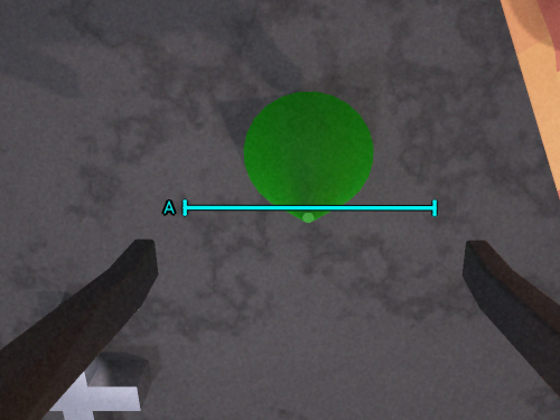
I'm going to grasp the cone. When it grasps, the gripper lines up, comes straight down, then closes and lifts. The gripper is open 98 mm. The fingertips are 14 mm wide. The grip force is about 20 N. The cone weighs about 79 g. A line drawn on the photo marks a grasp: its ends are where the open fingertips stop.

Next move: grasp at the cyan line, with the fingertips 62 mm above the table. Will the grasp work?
Yes.
